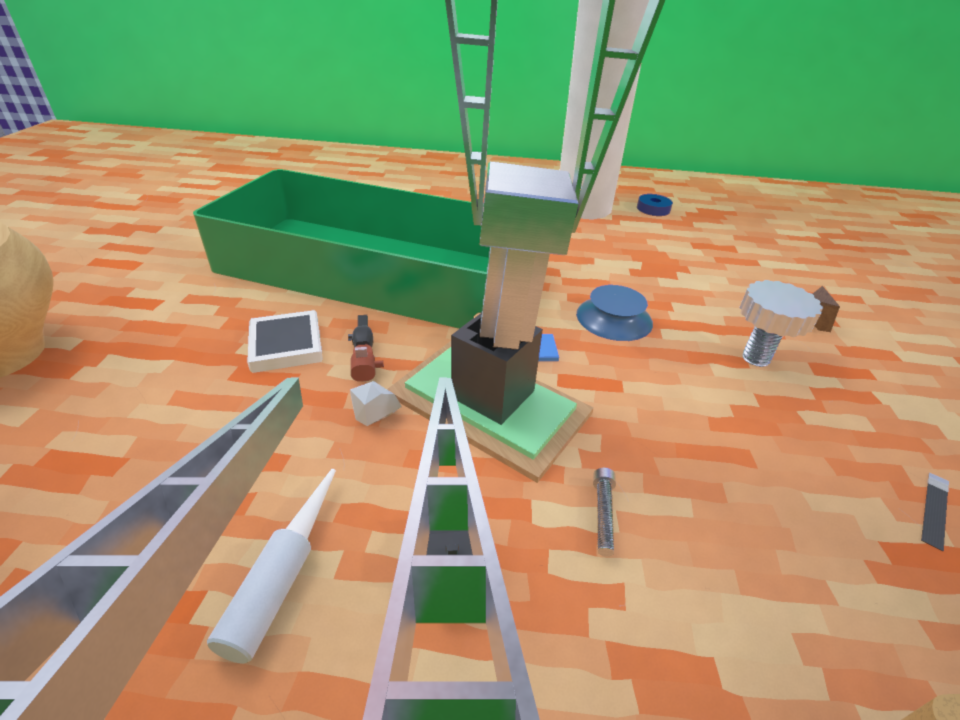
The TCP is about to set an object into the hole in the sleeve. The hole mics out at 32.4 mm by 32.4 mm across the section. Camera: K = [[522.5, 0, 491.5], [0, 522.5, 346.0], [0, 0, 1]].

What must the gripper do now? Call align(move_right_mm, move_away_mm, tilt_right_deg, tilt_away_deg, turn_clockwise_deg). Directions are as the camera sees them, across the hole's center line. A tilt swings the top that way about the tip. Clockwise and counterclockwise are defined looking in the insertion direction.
align(-4.7, 5.1, -4, -2, 34)

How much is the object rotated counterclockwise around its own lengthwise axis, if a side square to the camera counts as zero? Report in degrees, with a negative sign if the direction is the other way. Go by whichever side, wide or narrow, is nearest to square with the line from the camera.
5.2
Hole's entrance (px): (497, 331)
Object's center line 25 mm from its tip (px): (512, 293)
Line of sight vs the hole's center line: 53.7°
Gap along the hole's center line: 4 mm
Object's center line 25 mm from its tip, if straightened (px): (509, 294)
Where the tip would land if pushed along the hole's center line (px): (505, 337)
